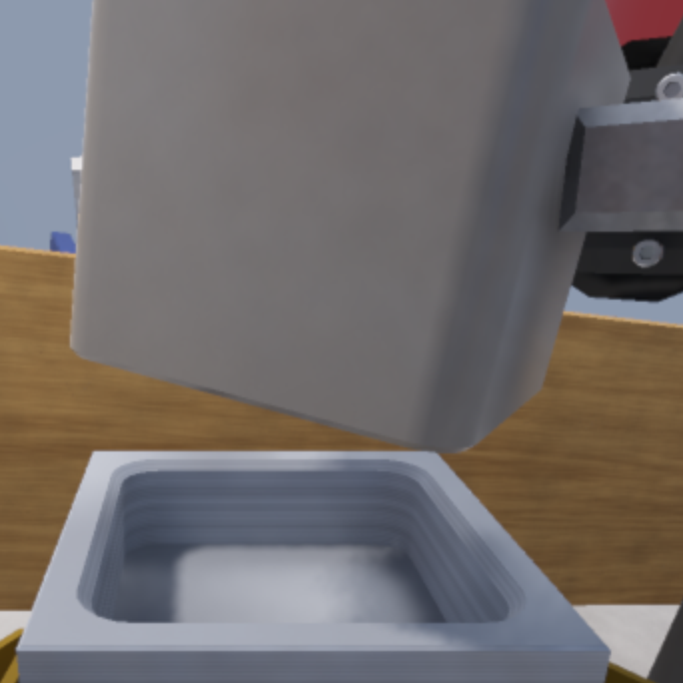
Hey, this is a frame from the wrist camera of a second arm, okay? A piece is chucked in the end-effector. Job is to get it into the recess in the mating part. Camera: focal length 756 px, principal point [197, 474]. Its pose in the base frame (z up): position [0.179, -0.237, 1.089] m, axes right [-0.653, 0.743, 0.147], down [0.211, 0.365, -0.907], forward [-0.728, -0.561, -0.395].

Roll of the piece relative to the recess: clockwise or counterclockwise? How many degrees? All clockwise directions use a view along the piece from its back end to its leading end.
Clockwise, 32°
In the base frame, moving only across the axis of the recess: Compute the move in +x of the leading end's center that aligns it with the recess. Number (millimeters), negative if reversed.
+1
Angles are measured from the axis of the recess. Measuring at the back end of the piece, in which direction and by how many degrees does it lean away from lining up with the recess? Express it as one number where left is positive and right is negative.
-7°
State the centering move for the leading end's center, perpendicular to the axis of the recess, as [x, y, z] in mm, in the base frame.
[1.0, -3.5, -0.6]
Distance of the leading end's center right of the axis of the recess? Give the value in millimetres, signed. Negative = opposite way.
+4
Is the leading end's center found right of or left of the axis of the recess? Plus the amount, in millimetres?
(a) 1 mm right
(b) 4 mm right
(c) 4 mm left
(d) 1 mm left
b
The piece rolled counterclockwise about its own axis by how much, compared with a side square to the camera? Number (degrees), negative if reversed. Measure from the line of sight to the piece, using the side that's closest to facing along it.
-22
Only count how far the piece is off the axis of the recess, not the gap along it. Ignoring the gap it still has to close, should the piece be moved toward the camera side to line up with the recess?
No
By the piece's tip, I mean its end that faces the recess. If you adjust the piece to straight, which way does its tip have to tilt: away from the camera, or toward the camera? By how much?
Away from the camera, 2 degrees
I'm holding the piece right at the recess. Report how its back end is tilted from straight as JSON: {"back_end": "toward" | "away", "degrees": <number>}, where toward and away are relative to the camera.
{"back_end": "away", "degrees": 2}
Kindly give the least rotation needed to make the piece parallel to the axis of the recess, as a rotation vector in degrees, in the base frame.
[5, 5, 0]
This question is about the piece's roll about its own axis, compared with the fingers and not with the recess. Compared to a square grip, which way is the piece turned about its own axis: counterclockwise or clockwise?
Counterclockwise
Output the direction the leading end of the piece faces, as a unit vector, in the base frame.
[0.03, 0.06, -1.00]
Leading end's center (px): [319, 372]
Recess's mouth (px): [282, 522]
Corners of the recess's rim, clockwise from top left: [124, 462], [411, 462], [528, 615], [83, 615]
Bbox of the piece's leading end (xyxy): [59, 325, 539, 460]
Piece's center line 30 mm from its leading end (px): [370, 91]
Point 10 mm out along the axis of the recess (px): [286, 449]
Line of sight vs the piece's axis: 79°
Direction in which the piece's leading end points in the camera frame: [-0.12, 0.93, 0.34]
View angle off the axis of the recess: 65°
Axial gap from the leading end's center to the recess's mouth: 20 mm
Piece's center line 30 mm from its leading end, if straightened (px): [336, 88]
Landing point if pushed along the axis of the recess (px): [310, 527]
